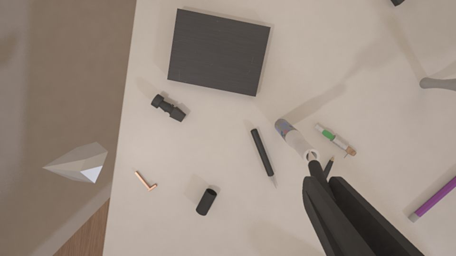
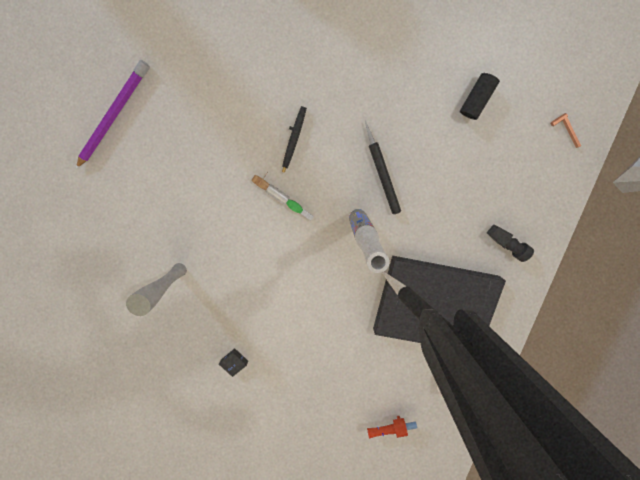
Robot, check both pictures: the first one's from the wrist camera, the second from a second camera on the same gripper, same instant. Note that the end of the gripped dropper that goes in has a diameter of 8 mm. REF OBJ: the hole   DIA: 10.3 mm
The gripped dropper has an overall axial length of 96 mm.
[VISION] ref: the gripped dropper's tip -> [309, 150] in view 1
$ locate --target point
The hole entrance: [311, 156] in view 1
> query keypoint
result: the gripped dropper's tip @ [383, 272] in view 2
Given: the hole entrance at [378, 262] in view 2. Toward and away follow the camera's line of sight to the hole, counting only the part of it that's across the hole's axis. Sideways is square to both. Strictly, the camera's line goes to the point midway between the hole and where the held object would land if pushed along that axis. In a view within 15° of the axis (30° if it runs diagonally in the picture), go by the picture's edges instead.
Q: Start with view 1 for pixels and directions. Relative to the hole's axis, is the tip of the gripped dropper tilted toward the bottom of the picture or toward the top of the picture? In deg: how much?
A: 1° up
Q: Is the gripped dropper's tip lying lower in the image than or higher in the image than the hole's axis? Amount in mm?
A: 6.4 mm higher
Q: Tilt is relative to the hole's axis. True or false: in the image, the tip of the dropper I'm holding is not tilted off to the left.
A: True
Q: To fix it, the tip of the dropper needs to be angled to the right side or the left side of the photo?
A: It needs to be angled to the left side.
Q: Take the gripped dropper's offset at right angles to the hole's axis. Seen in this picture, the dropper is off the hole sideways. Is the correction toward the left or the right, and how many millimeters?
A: Toward the right, 3.3 mm
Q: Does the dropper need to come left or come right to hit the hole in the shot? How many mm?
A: Right, 3.3 mm
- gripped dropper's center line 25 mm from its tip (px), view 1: [312, 160]
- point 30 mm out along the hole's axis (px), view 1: [322, 168]
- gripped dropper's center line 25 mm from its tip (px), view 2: [397, 286]
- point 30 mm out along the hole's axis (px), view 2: [385, 279]
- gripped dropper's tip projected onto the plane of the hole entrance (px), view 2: [382, 271]
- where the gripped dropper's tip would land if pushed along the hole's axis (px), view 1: [308, 150]
